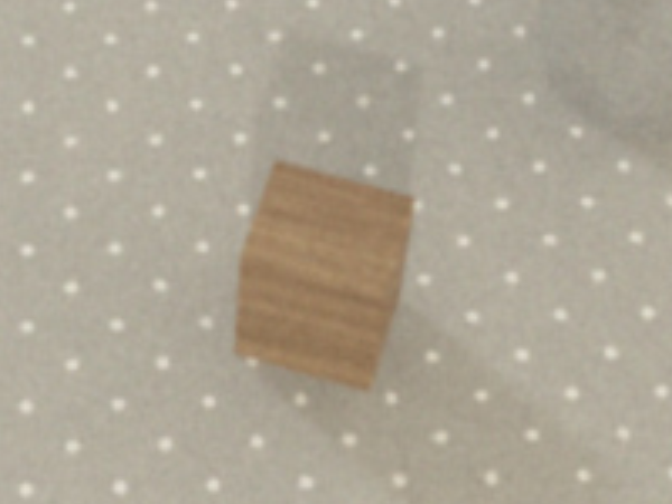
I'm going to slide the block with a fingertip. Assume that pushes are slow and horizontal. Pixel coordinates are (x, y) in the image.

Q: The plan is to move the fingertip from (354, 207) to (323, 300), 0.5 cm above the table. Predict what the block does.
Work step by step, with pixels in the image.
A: In the image, it goes mostly down.
The center of mass is at (323, 277). Projected to the push's height, it's at (318, 316).
The push's line passes through the center of mass.
Pushing down, through the center of mass, slides it with almost no turn.
Answer: It slides along with almost no turn.
